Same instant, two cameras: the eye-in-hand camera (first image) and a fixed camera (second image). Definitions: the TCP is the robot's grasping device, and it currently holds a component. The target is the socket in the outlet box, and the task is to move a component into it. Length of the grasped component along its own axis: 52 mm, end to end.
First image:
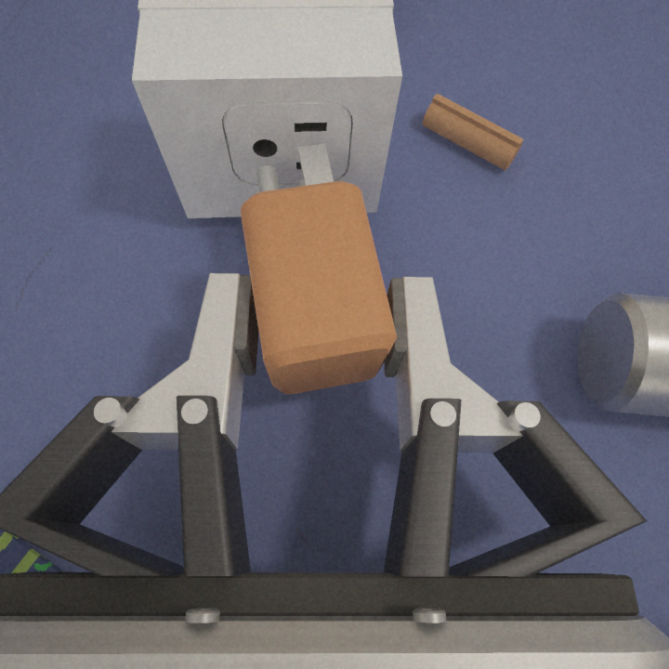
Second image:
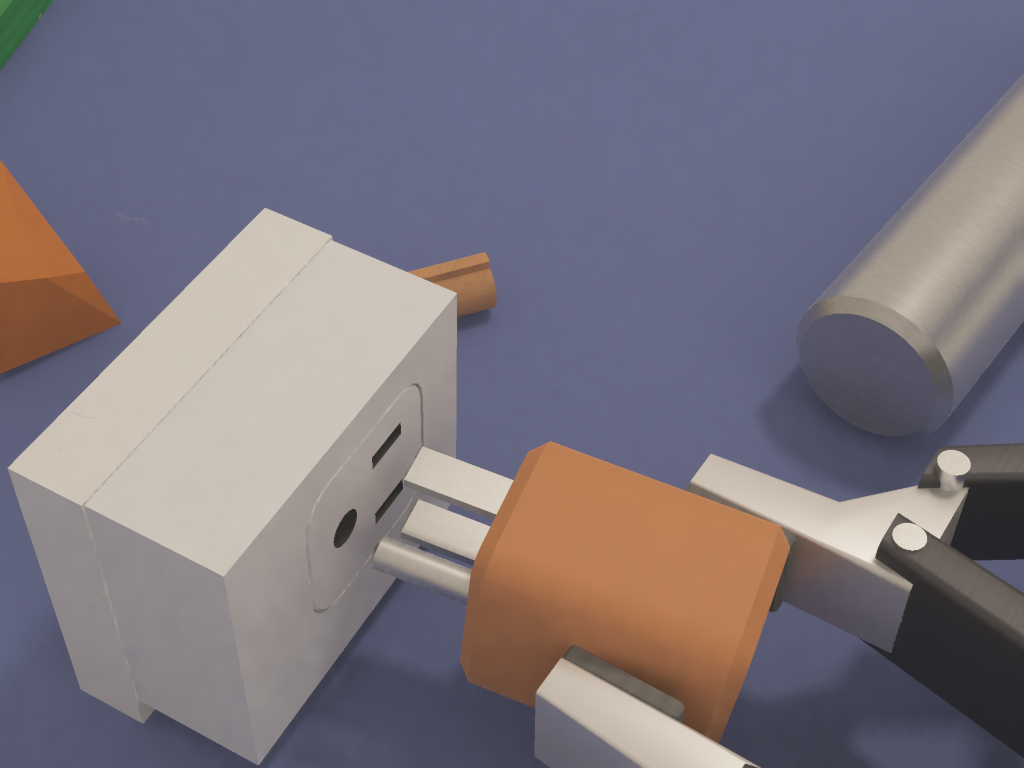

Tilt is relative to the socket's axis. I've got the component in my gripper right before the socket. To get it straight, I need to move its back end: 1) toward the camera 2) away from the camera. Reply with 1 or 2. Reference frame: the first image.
1

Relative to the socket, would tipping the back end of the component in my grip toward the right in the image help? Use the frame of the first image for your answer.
No

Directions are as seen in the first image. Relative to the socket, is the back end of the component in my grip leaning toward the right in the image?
Yes

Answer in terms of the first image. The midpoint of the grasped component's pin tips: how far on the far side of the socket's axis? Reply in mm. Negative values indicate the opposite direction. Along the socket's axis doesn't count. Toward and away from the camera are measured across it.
1.8
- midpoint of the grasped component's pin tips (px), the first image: (290, 166)
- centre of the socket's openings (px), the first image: (289, 147)
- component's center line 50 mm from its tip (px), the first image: (329, 363)
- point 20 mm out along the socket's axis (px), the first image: (292, 217)
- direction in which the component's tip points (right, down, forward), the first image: [-0.19, -0.93, 0.30]
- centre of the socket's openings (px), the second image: (368, 499)
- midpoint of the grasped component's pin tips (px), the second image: (394, 519)
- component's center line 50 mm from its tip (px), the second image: (735, 649)
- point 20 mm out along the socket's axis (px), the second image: (493, 558)
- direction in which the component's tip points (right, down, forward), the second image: [-0.93, -0.34, 0.17]
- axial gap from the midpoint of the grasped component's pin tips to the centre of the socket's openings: 4.1 mm
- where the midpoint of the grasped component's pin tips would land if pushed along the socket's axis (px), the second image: (368, 507)
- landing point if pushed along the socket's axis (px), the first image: (289, 153)
